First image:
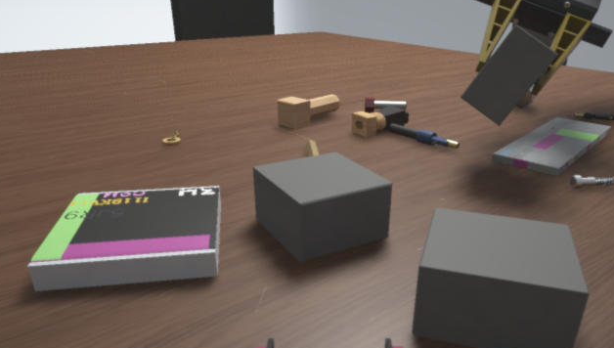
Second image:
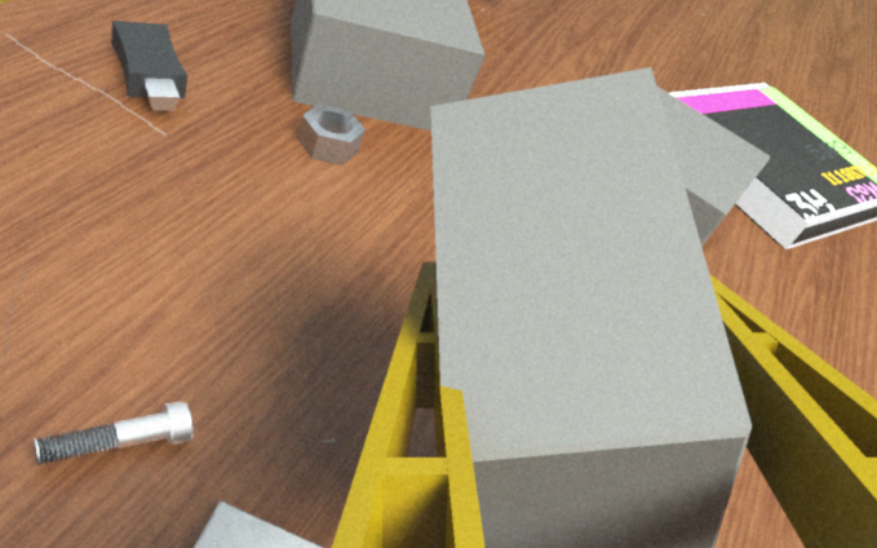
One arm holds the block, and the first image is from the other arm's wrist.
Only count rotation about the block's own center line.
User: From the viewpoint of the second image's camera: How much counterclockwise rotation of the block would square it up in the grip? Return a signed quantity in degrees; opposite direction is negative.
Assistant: -12.9
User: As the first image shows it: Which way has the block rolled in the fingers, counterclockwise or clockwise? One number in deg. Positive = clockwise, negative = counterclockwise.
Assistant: 12.9
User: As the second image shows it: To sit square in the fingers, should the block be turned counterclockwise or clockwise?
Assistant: Clockwise
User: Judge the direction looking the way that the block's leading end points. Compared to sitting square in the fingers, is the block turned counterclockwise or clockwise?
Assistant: Counterclockwise
